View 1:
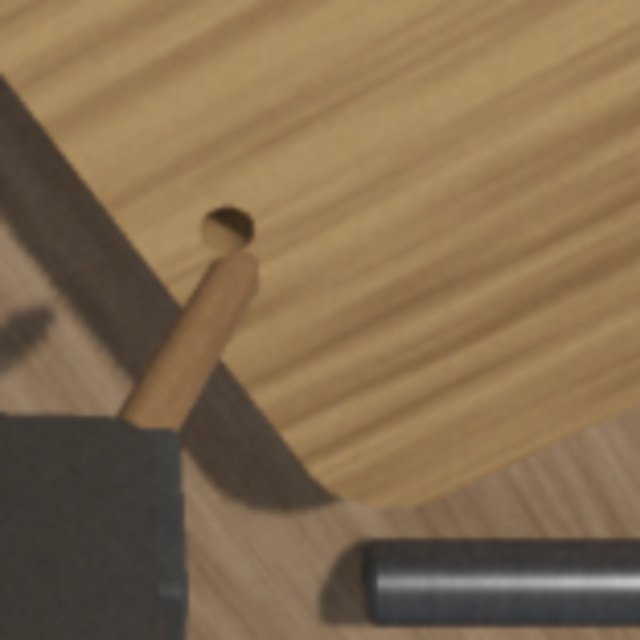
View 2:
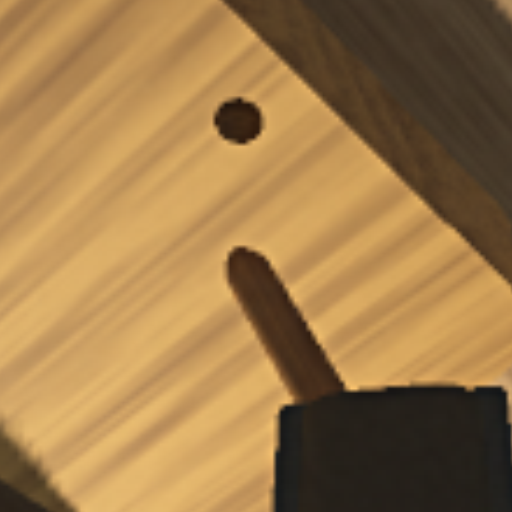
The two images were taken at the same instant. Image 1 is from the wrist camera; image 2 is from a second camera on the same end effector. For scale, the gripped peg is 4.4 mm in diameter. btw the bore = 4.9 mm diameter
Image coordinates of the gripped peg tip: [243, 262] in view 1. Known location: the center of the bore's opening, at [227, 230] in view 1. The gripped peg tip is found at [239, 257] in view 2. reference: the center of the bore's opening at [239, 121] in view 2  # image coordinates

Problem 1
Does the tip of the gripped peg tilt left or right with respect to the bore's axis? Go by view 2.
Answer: left
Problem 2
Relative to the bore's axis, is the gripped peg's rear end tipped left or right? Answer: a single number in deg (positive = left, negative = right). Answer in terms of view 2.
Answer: -19
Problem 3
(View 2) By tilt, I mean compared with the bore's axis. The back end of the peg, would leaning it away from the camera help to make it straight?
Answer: Yes
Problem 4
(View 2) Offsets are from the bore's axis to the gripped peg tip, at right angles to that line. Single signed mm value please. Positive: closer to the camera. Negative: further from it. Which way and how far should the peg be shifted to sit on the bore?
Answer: 6.1
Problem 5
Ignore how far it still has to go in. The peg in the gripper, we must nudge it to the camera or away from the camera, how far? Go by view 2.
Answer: To the camera, 6.1 mm.
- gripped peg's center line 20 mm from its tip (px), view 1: [159, 402]
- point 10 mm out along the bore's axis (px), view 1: [231, 294]
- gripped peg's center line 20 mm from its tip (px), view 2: [308, 375]
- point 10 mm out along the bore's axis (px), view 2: [233, 175]
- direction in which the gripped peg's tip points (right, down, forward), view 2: [-0.36, -0.63, 0.69]
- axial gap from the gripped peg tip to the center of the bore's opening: 14.5 mm
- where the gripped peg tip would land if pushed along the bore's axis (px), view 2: [246, 176]
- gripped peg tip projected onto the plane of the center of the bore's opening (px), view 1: [236, 170]
